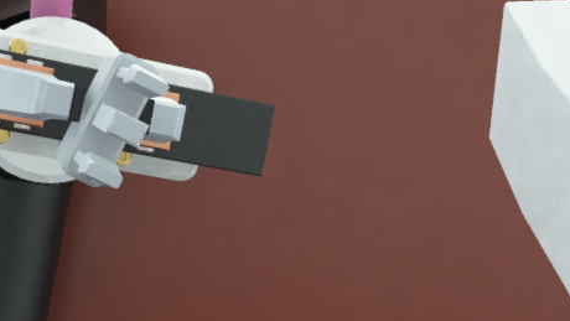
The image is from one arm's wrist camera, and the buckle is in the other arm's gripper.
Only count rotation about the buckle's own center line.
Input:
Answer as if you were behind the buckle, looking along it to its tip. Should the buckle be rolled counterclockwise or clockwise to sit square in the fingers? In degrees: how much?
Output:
Clockwise, 15.5°
